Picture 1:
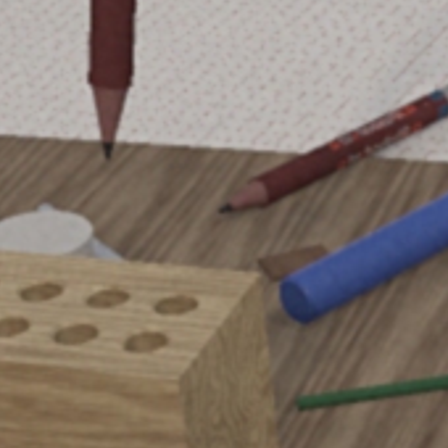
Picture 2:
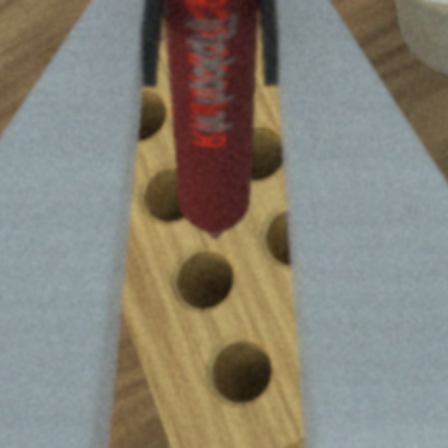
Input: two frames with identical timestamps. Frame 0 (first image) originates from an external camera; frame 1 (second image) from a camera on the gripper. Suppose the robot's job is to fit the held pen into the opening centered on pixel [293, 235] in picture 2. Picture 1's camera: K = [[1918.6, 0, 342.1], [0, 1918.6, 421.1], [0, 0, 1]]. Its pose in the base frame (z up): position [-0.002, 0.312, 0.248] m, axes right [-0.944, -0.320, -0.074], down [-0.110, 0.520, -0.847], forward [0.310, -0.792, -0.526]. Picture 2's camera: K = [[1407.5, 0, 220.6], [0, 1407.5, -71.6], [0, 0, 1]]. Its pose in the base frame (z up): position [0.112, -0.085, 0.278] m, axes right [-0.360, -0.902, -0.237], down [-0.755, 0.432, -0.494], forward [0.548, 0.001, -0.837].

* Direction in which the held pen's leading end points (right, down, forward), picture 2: [0.00, 0.51, 0.86]
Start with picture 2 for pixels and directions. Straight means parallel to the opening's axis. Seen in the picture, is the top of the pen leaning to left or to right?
right
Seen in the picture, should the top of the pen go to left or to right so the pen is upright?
left
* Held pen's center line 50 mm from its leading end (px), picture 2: x=212, y=112
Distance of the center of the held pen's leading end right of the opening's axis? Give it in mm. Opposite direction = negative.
-4.7
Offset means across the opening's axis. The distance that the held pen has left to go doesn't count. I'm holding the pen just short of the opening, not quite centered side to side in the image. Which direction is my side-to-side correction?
Rightward.
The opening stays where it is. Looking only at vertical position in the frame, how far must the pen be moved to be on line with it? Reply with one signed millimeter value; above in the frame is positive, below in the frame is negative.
+13.5 mm
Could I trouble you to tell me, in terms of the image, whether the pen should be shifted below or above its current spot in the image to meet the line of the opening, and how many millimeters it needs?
Above, 13.5 mm
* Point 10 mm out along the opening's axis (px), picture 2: x=283, y=218
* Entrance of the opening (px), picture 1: x=107, y=295
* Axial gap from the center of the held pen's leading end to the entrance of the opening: 42.8 mm
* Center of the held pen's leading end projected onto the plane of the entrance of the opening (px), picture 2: x=270, y=307
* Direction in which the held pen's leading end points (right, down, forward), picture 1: [-0.08, 0.93, 0.37]
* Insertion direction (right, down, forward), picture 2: [0.24, 0.49, 0.84]
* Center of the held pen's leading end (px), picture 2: x=215, y=236
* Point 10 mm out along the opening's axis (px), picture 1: x=102, y=260
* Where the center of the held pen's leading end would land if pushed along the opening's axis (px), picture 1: x=131, y=317
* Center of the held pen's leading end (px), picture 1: x=107, y=159
